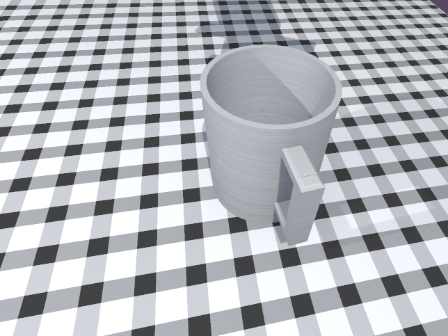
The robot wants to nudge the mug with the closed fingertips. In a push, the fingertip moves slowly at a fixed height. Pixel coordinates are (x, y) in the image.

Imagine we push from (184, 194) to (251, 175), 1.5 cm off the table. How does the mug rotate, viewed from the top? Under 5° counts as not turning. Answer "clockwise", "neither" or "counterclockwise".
neither
